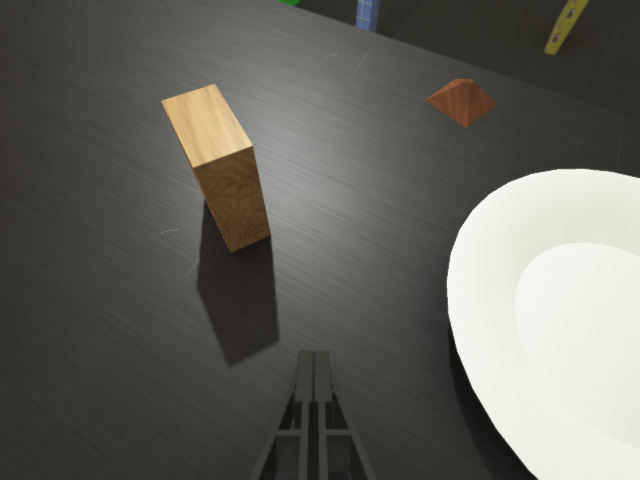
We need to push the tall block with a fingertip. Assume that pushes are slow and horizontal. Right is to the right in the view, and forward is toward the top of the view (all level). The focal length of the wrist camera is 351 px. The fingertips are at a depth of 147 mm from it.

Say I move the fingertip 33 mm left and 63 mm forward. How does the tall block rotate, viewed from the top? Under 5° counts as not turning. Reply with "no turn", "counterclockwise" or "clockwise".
no turn

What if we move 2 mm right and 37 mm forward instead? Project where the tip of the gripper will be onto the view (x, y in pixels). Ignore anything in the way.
(317, 281)

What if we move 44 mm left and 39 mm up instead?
(177, 338)
